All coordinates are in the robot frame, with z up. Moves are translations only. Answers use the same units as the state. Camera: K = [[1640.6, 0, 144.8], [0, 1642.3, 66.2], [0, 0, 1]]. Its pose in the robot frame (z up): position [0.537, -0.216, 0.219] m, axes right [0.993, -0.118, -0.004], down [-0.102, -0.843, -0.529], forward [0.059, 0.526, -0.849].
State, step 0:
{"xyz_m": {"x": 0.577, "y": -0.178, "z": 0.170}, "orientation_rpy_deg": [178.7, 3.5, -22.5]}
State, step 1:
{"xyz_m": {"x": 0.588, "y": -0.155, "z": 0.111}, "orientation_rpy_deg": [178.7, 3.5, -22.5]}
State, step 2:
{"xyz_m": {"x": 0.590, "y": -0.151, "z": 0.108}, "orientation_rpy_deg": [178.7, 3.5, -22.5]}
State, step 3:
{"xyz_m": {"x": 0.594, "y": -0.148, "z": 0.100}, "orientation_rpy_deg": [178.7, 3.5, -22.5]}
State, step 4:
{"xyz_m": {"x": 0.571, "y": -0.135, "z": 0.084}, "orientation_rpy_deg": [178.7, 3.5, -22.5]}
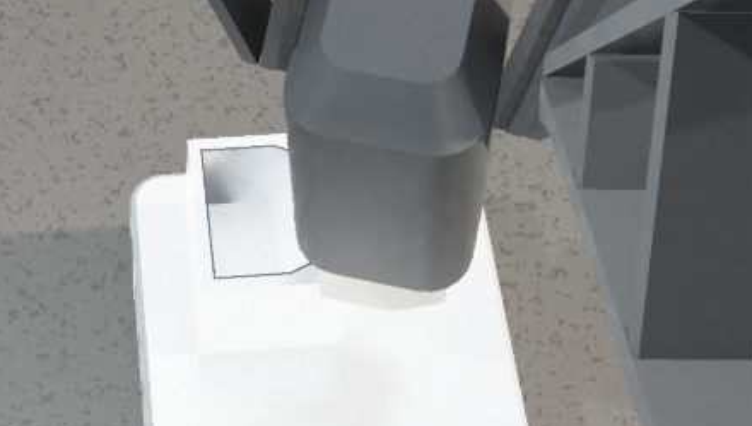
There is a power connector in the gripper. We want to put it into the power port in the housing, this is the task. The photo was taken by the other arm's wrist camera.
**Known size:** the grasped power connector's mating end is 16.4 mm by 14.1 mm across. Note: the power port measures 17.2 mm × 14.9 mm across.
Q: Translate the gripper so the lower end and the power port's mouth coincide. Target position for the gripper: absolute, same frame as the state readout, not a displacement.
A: {"x": 0.558, "y": -0.126, "z": 0.079}
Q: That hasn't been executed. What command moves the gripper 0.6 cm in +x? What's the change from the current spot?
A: {"x": 0.006, "y": 0.000, "z": 0.000}
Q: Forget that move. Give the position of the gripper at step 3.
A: {"x": 0.594, "y": -0.148, "z": 0.100}
